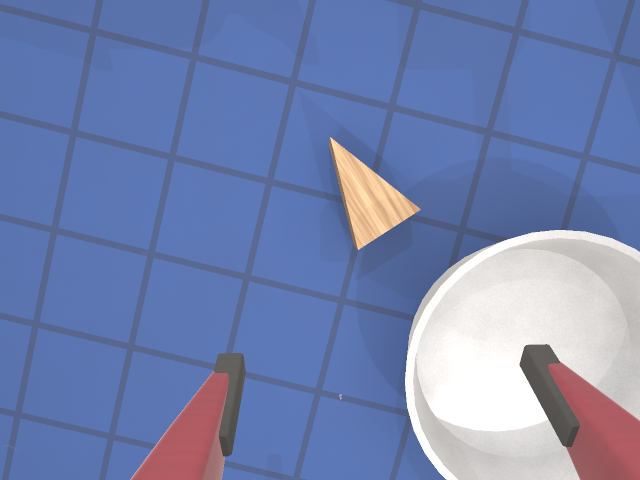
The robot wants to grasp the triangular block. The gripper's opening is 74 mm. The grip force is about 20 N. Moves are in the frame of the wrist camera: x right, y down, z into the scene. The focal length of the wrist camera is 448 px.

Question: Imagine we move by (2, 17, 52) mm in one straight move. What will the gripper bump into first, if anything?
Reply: Nothing

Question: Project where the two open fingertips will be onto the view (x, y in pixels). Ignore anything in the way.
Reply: (272, 368) and (464, 363)

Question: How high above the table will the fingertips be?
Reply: 54 mm
